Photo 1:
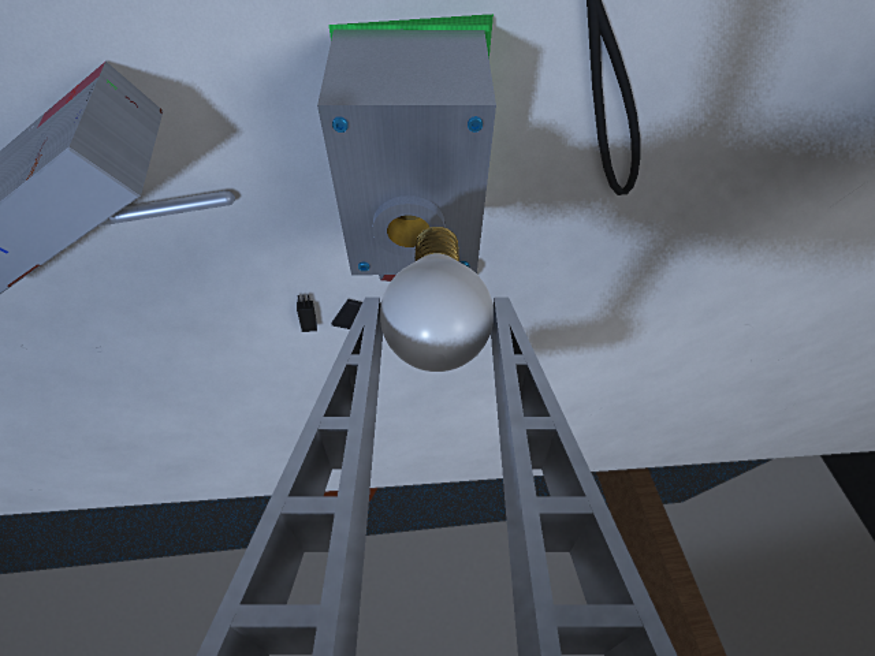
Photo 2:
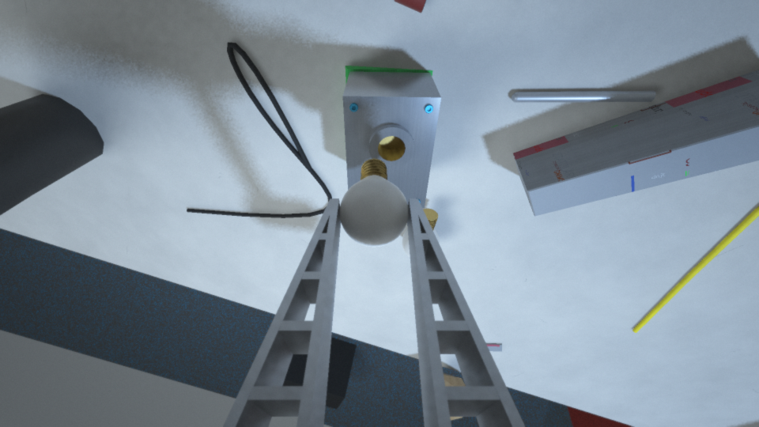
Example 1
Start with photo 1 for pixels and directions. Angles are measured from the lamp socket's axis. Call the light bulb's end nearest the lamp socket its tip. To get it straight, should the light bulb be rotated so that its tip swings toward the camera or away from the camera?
Toward the camera
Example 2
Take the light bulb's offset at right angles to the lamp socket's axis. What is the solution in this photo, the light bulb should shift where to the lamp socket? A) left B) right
A
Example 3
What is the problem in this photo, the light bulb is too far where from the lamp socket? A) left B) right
B
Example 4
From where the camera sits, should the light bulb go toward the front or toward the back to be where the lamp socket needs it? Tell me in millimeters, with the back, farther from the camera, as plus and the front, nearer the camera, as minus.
+5.9 mm
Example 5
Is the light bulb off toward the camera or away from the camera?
toward the camera
